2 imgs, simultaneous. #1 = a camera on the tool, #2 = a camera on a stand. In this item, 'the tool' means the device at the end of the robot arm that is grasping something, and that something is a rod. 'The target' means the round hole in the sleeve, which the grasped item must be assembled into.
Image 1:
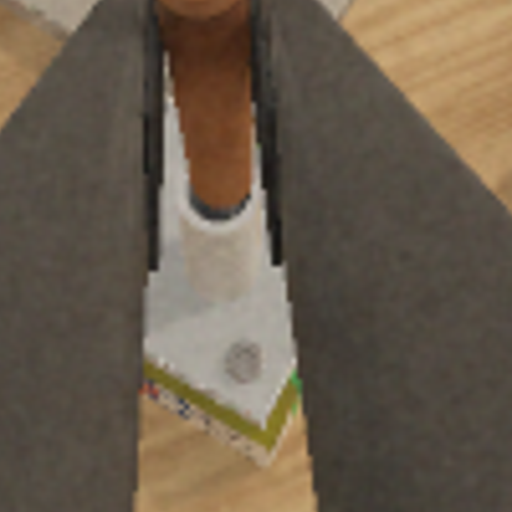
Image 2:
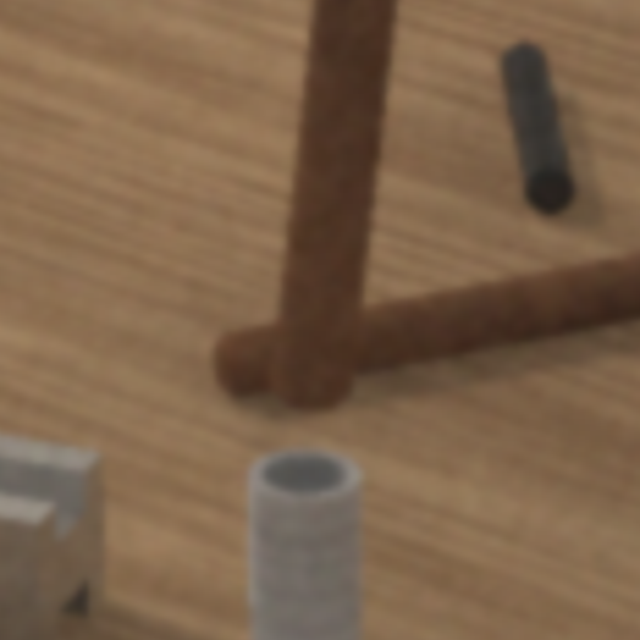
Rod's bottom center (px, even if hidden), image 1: [221, 176]
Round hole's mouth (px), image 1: [218, 189]
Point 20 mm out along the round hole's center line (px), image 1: [215, 132]
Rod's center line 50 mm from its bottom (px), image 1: [209, 63]
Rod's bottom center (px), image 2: [309, 400]
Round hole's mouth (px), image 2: [304, 474]
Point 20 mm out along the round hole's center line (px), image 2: [304, 282]
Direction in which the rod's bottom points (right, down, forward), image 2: [-0.09, 0.94, 0.34]
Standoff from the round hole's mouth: 7 mm
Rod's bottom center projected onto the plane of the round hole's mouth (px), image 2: [309, 470]
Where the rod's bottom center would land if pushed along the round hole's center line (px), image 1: [222, 196]
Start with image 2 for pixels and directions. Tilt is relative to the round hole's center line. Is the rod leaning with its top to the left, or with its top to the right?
Top to the right
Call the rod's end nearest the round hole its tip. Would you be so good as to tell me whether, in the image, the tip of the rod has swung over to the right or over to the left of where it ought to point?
It has swung 6.2° over to the left.
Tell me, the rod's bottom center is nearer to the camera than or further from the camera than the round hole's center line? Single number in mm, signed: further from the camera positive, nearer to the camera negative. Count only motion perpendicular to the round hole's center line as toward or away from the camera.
1
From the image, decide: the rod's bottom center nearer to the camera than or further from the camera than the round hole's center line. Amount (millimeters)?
Further, 1 mm
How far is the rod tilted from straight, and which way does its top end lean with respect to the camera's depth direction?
2.7 degrees, top end away from the camera
